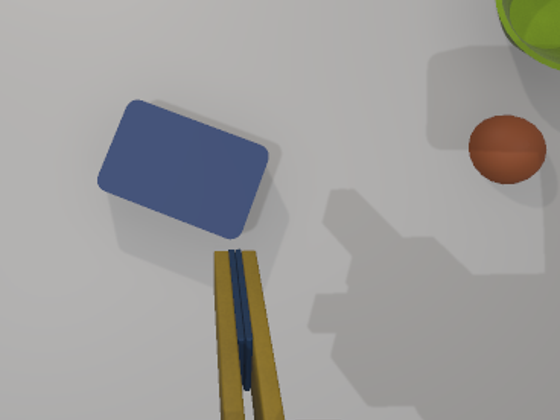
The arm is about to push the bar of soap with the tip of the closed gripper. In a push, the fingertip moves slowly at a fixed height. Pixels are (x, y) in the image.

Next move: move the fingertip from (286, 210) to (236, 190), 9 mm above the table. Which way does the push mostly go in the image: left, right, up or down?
left

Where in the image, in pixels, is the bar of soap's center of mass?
(183, 170)

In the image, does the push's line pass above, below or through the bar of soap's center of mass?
Through it

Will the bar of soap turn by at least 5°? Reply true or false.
false
